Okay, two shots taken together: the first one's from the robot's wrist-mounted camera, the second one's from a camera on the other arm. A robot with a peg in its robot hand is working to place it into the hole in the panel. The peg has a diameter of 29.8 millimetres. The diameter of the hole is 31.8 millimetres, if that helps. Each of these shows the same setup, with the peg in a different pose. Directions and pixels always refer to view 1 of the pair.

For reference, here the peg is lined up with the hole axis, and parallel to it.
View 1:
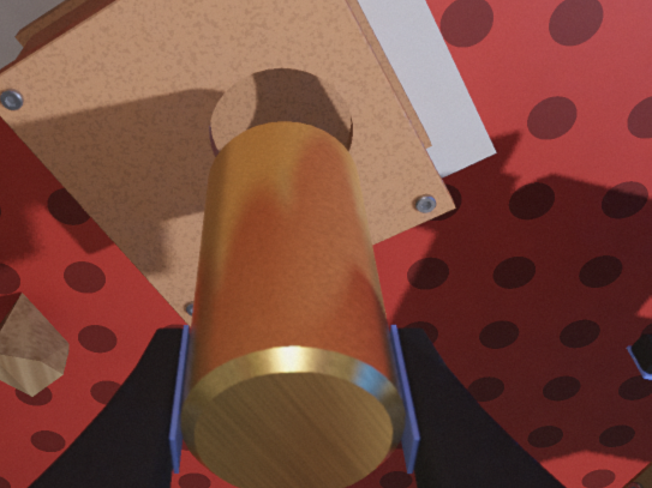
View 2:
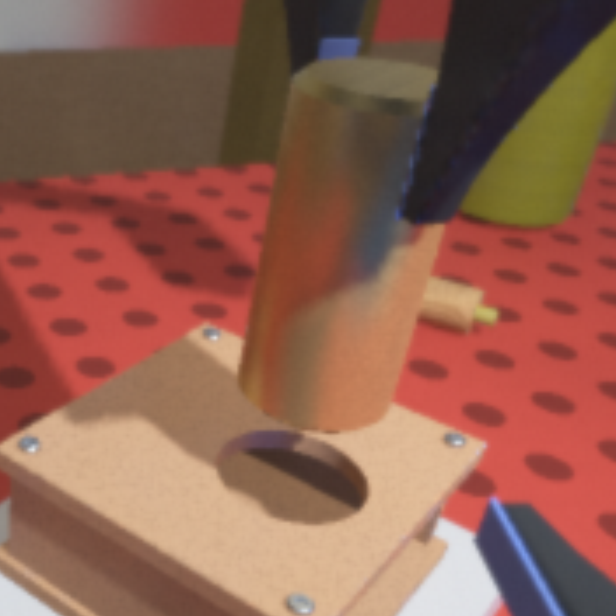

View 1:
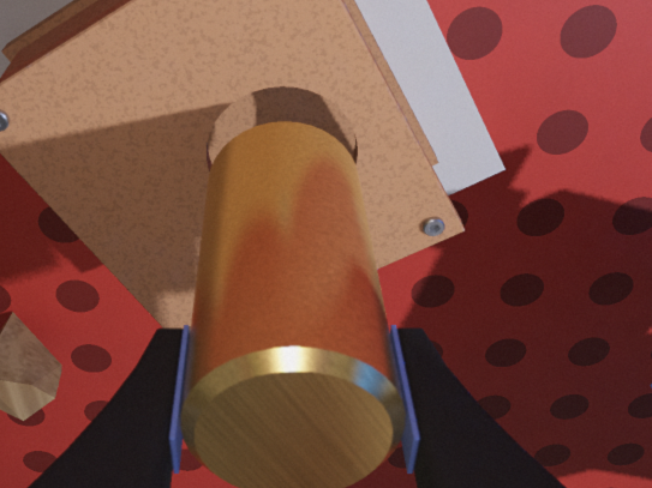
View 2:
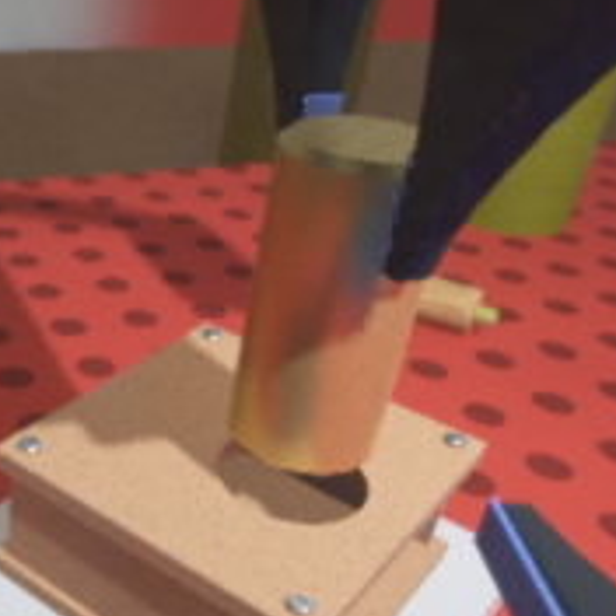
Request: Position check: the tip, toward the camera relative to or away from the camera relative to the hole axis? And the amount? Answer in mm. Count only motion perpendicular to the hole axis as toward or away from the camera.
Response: away, 0.5 mm
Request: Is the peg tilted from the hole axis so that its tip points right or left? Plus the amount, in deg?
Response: 0°
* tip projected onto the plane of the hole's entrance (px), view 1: [281, 158]

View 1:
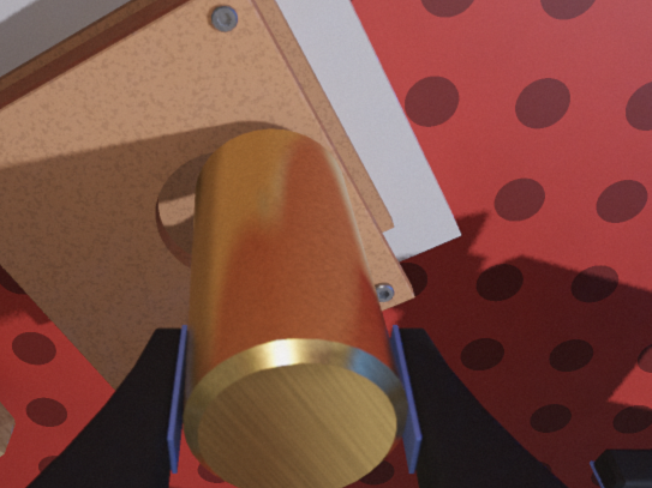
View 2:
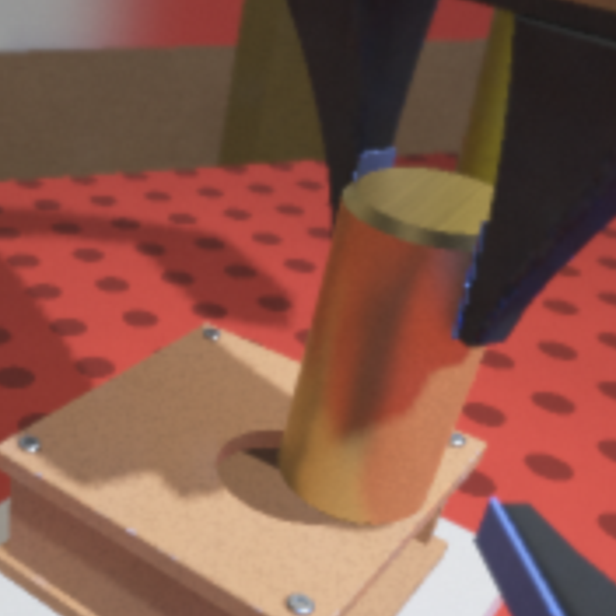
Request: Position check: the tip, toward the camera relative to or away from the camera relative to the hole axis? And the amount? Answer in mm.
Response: toward, 8.4 mm
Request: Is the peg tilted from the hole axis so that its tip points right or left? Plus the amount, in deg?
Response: left, 3°
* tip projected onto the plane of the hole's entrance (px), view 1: [269, 184]

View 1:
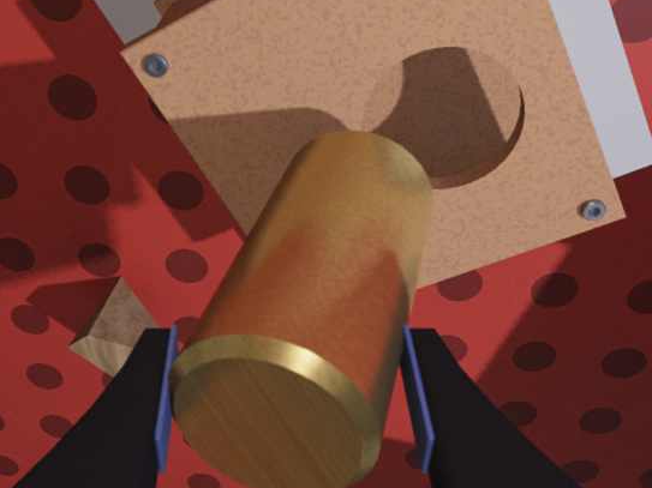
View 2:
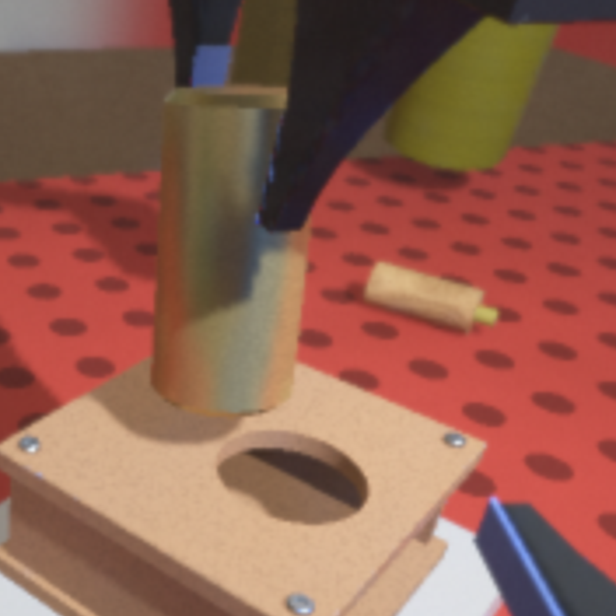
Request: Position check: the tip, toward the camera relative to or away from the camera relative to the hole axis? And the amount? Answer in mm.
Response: away, 7.5 mm
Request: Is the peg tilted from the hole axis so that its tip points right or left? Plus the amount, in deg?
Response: right, 11°
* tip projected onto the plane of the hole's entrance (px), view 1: [358, 164]

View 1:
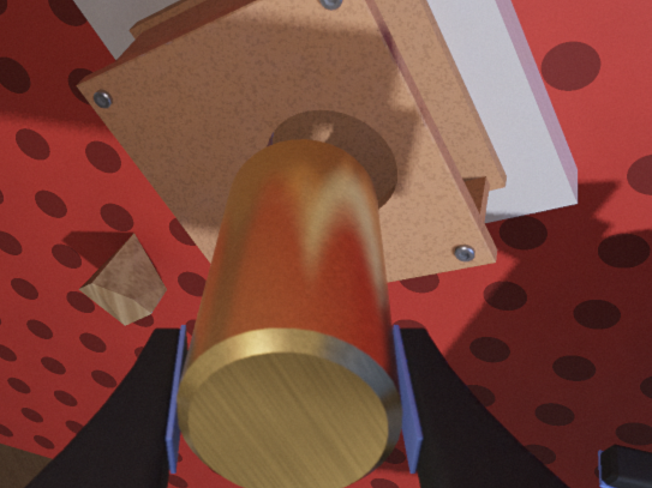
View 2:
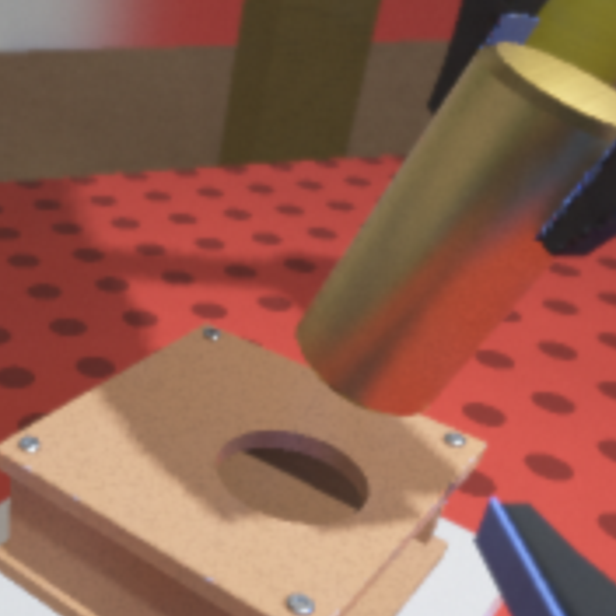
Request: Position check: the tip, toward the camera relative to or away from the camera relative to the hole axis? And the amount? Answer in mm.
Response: toward, 9.4 mm
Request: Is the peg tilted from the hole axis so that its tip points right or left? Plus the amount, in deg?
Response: left, 9°
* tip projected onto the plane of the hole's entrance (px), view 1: [332, 134]

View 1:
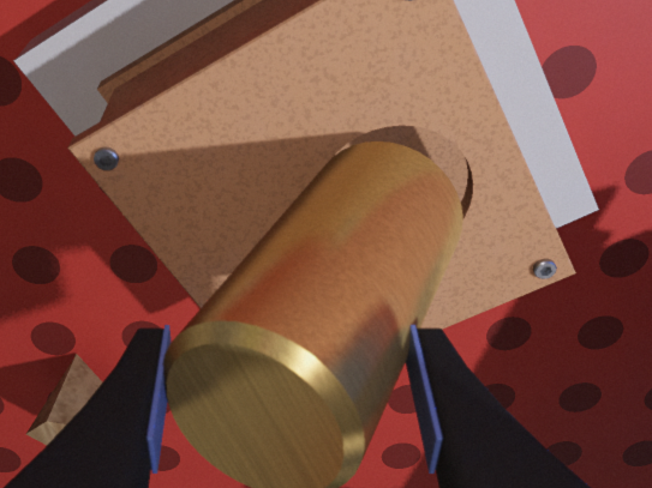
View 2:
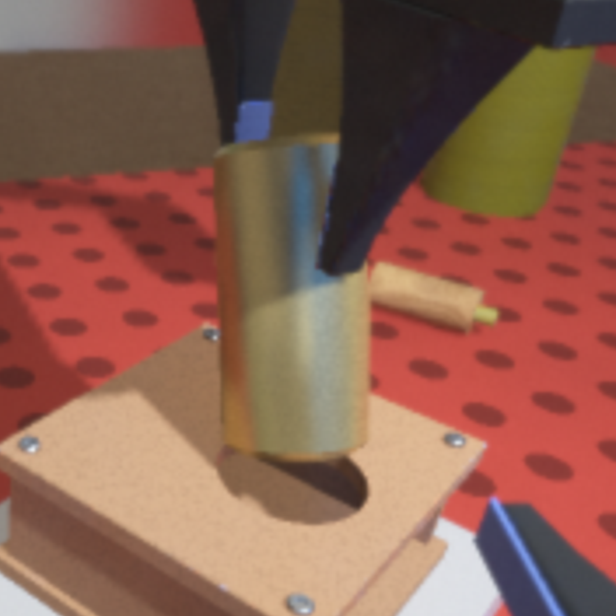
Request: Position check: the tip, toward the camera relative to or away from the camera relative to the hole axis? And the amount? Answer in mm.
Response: toward, 1.4 mm
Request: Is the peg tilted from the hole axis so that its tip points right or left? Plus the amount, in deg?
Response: right, 23°
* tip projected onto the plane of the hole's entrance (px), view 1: [384, 193]
